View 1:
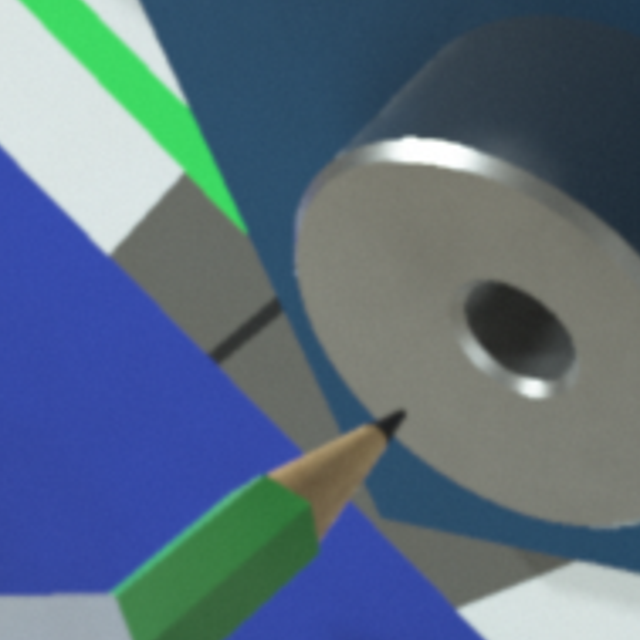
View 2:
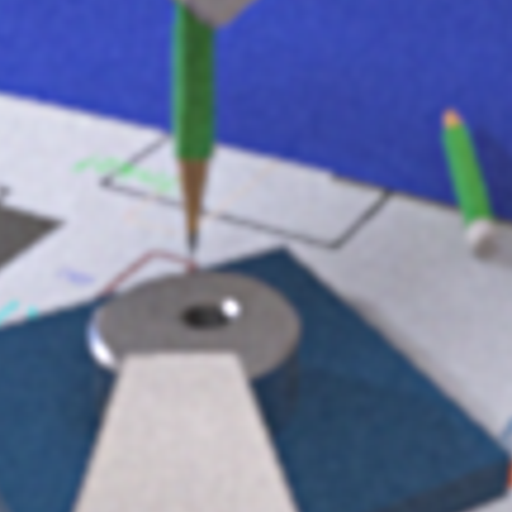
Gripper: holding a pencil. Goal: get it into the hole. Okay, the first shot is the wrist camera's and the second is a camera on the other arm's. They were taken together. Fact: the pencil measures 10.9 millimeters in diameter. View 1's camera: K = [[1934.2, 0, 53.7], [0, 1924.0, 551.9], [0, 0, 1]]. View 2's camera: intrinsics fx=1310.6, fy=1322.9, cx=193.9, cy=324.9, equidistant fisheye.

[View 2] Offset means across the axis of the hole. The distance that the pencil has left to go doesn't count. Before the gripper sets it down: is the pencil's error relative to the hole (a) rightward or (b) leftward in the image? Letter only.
b
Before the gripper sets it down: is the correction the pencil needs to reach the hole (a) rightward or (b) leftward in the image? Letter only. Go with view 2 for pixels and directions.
a
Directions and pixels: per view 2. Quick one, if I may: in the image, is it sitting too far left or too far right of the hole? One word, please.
left
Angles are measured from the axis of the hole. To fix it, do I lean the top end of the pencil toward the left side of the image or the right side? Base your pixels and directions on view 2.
Left side
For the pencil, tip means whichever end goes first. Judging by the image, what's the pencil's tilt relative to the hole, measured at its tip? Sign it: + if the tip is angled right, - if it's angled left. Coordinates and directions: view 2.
-2.9°
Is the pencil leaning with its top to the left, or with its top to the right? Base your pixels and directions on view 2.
Top to the right
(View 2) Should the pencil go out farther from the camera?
No
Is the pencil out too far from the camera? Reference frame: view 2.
Yes
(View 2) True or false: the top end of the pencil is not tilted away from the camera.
False
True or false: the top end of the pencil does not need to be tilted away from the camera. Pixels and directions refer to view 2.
True
